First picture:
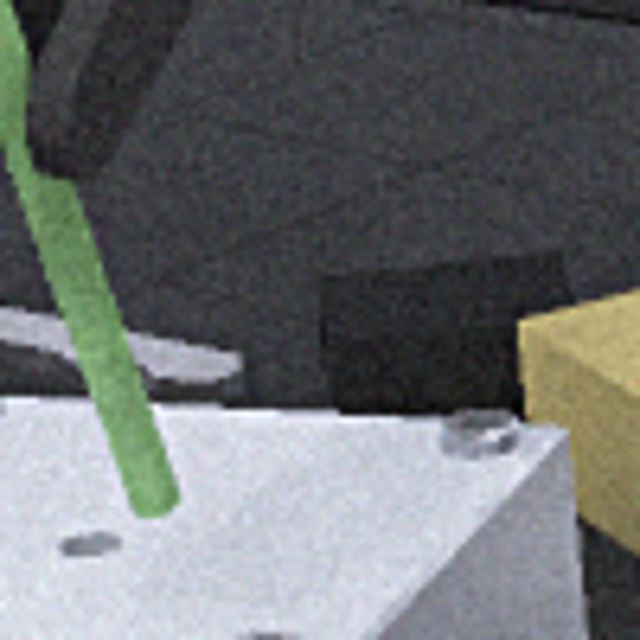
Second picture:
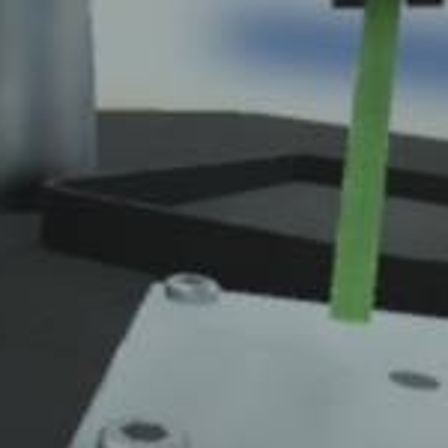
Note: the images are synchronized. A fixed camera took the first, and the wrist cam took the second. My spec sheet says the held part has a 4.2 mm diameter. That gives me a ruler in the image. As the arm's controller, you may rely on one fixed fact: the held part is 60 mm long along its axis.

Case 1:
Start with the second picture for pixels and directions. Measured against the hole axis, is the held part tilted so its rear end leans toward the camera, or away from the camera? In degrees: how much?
away, 21°
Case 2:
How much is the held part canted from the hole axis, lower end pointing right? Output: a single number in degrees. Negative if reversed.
+3
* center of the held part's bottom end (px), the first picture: x=156, y=501
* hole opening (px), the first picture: x=90, y=545
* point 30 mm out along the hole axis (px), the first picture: x=47, y=189
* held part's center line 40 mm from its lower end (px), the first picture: x=17, y=108
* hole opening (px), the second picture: x=414, y=380
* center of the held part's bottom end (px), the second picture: x=349, y=321
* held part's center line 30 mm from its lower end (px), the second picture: x=378, y=45
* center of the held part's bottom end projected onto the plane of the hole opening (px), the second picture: x=343, y=367
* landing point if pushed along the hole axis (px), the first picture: x=162, y=556
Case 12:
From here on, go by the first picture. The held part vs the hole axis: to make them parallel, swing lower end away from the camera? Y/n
no
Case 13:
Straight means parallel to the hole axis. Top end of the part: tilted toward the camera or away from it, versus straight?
Toward
